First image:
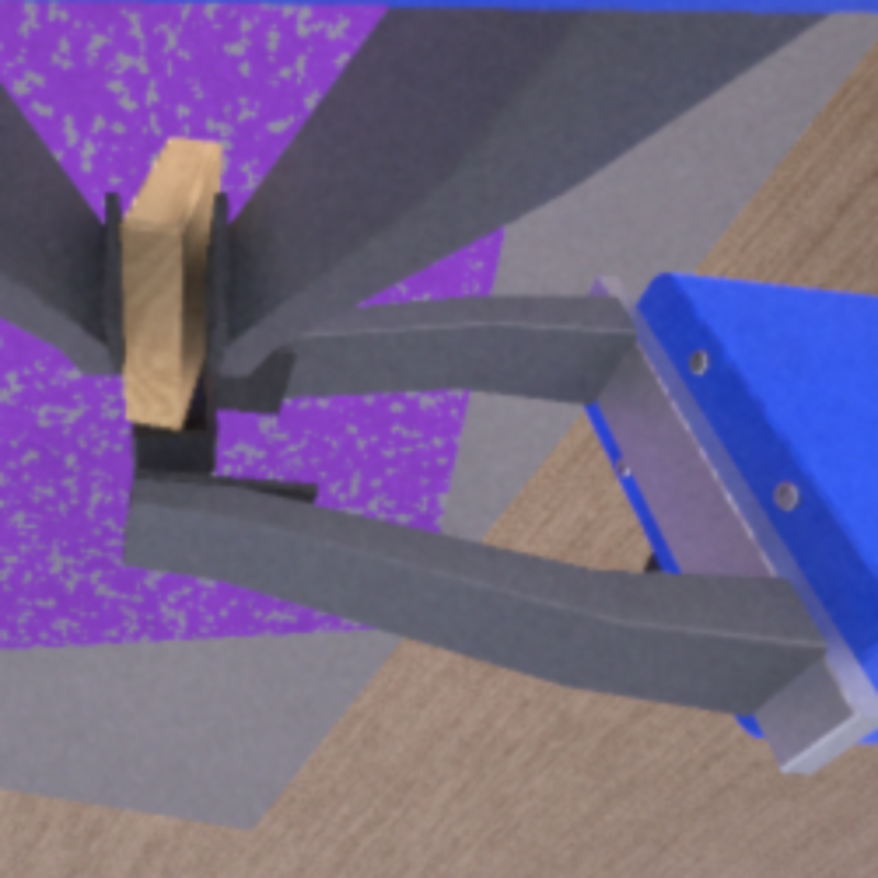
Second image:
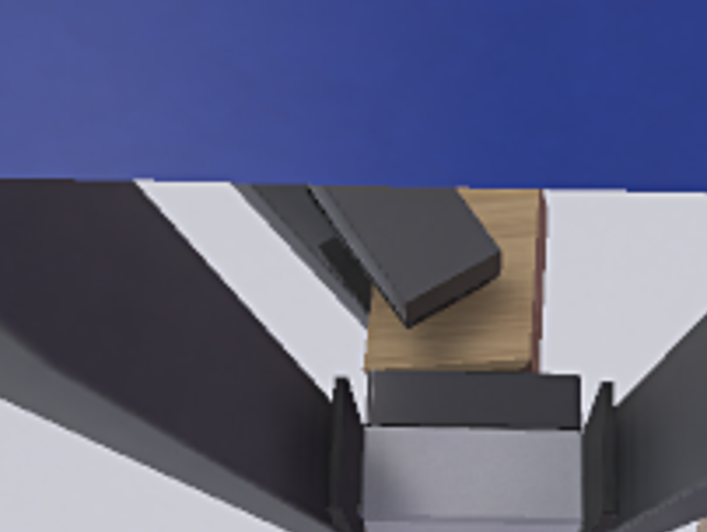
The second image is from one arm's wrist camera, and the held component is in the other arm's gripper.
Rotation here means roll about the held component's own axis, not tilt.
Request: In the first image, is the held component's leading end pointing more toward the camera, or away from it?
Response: away
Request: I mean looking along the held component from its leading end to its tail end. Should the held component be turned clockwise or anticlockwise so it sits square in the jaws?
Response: clockwise
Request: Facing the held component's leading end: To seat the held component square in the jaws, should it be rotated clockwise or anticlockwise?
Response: clockwise
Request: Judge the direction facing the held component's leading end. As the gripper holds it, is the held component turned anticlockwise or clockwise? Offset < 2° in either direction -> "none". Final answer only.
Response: anticlockwise
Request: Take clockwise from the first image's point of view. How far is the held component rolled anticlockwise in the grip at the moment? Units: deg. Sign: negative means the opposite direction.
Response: -14
